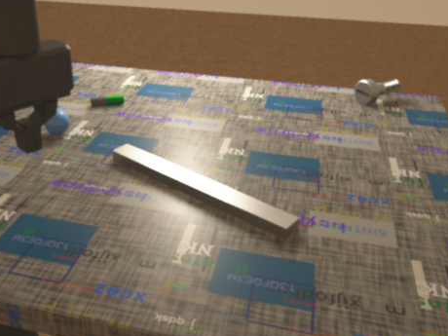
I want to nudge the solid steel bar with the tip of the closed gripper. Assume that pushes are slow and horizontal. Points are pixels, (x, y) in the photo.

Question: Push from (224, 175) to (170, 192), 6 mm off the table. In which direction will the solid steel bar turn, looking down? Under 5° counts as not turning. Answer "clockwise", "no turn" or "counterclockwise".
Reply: no turn
